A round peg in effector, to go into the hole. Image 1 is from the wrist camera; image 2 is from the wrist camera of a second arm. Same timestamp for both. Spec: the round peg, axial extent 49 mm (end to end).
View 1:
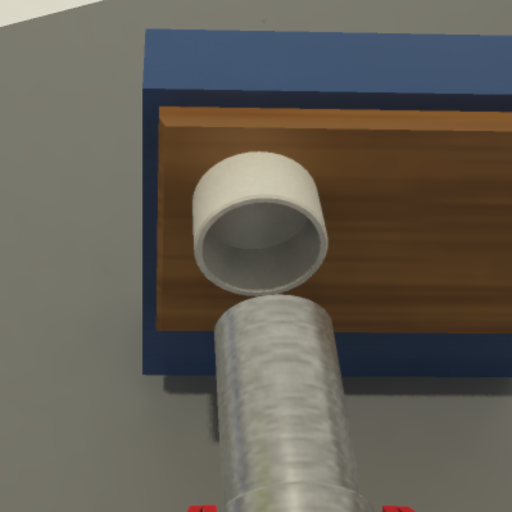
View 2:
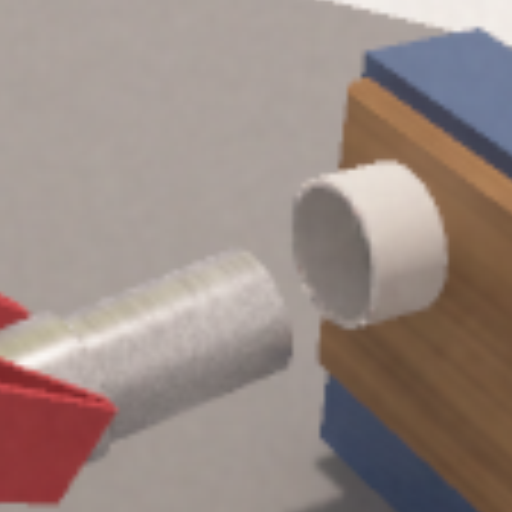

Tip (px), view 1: [273, 331]
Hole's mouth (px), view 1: [261, 249]
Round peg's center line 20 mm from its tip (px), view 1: [287, 461]
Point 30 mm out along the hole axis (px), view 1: [281, 408]
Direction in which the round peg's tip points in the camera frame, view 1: [-0.02, -0.66, 0.75]
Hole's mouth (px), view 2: [331, 253]
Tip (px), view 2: [256, 309]
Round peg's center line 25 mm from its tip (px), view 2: [91, 377]
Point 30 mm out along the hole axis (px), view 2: [139, 304]
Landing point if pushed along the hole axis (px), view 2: [332, 289]
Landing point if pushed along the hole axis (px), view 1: [265, 273]

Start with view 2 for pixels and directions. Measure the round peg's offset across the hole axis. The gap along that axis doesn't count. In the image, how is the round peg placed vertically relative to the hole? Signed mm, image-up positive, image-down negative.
-5 mm

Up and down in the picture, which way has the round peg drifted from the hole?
Down

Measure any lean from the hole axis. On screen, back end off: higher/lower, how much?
Lower, 6°

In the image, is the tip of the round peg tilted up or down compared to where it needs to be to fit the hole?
up

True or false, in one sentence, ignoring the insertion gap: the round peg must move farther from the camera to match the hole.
False, it must not move farther from the camera.

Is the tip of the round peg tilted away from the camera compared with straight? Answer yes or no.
no

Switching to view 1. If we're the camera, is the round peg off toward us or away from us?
away from us

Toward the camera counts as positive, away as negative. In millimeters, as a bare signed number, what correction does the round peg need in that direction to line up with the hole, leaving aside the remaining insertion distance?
5
